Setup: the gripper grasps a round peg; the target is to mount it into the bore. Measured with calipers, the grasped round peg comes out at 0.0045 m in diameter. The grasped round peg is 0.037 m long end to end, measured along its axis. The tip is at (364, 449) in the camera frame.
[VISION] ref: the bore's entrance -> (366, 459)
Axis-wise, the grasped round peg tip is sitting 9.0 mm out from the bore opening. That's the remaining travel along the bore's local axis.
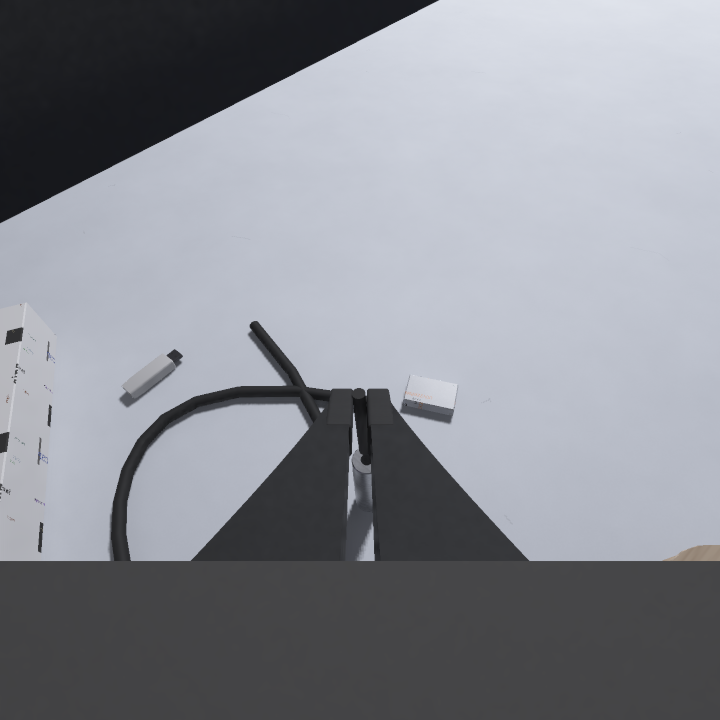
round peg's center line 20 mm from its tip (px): (361, 421)
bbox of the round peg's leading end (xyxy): [358, 444, 370, 455]
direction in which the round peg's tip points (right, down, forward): [0.06, 0.66, 0.75]
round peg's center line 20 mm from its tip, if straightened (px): (363, 425)
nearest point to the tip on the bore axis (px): (366, 449)
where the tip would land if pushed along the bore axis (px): (365, 459)
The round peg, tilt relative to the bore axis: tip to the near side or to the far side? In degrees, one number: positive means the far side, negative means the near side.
-4
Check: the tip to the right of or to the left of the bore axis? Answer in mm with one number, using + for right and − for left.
-0.7
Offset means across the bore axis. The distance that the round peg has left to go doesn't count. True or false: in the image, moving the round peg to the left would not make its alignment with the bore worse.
False
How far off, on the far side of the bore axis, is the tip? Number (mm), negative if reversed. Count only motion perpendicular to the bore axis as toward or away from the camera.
0.0
